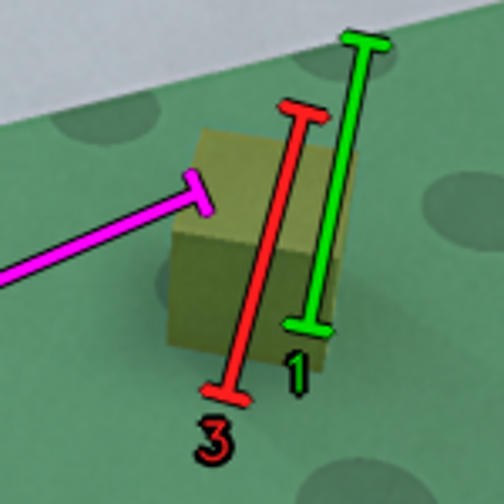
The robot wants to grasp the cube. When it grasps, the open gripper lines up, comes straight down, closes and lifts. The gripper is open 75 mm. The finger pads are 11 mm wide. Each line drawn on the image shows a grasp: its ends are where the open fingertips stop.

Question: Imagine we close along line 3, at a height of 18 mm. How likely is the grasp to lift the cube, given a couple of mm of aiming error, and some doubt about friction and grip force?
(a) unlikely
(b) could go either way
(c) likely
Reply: c
